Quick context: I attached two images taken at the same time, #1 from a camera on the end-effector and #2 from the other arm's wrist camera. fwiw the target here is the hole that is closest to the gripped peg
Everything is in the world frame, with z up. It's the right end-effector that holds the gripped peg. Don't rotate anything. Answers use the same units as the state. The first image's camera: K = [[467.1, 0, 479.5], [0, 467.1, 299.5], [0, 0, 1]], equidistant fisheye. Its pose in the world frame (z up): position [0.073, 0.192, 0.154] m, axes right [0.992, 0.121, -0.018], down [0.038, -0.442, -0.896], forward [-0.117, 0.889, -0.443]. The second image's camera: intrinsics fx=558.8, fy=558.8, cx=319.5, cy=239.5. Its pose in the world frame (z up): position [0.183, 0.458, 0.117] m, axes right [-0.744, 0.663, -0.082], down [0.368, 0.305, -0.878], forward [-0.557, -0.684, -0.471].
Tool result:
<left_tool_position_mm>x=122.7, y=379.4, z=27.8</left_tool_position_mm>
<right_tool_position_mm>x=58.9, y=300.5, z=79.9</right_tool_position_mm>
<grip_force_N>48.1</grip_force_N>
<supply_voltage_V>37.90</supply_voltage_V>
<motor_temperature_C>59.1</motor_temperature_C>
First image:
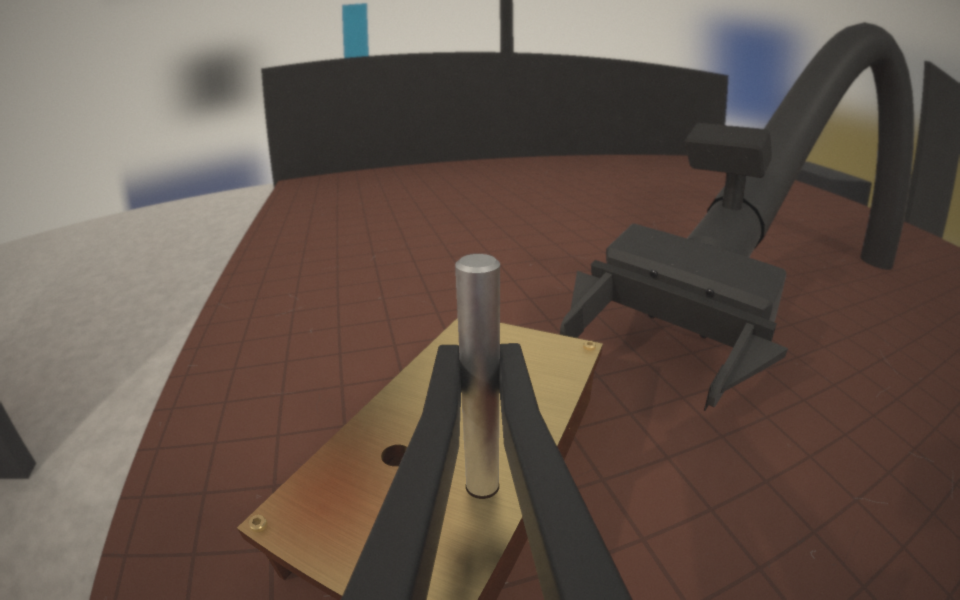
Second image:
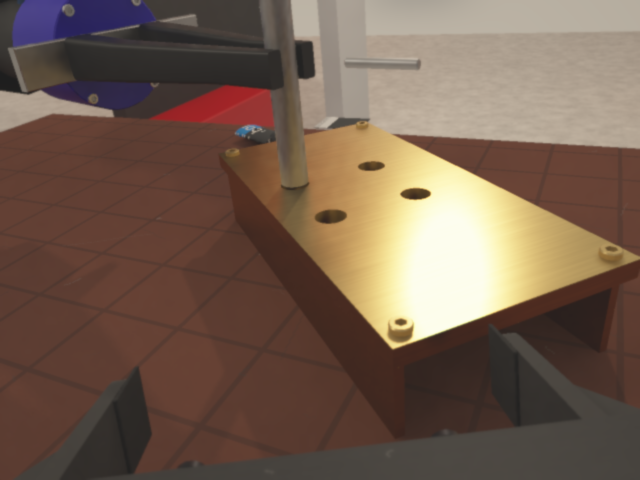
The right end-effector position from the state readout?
x=58.9, y=300.5, z=79.9

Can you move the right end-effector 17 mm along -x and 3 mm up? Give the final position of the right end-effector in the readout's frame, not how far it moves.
x=41.9, y=300.5, z=82.9
